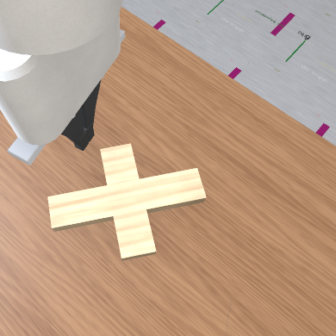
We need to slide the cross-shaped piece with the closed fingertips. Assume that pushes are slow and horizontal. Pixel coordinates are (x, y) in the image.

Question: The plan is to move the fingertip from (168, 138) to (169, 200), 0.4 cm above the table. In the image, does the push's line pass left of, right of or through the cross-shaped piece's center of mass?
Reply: Right of it

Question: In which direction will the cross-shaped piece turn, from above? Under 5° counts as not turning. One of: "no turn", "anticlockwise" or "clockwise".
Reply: clockwise
